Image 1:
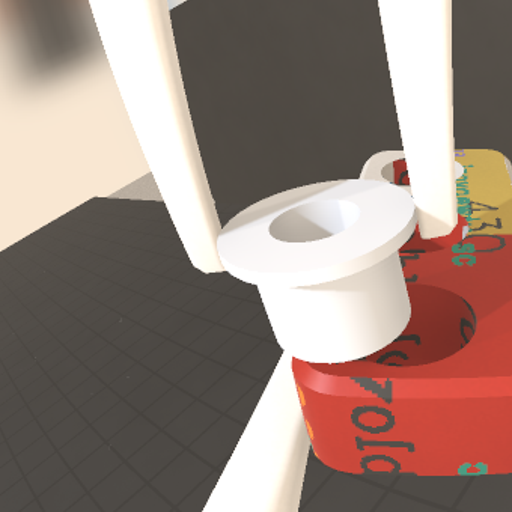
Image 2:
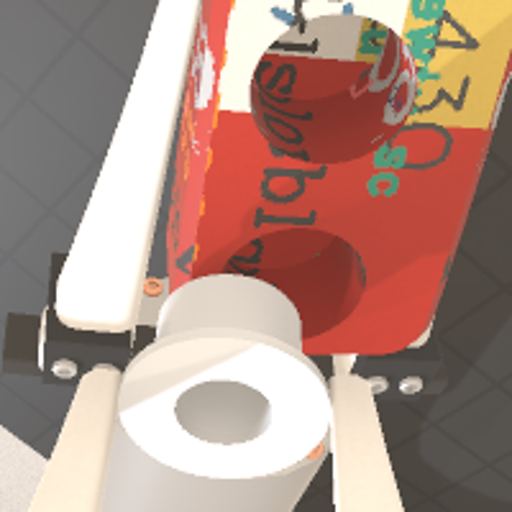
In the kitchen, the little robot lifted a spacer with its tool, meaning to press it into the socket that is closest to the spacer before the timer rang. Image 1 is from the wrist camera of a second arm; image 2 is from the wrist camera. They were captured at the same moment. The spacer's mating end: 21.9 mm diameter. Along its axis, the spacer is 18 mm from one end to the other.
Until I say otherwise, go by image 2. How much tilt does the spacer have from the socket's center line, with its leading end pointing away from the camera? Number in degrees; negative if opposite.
2

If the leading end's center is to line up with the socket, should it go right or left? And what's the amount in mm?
Right, 11 mm

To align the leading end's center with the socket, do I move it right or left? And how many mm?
Right, 11 mm

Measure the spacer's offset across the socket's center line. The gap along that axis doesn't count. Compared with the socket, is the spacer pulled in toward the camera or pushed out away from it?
Pushed out
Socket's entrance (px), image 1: (406, 321)
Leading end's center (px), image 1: (342, 318)
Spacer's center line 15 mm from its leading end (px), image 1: (318, 237)
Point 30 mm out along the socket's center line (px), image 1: (396, 155)
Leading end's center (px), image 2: (229, 328)
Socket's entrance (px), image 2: (292, 287)
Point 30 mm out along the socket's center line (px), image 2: (323, 432)
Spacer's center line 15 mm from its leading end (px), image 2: (224, 398)
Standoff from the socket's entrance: 4 mm
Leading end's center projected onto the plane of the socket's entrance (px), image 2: (227, 310)
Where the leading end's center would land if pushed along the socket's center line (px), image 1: (345, 339)

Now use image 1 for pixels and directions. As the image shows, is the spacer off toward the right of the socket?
No

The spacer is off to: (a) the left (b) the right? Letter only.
a
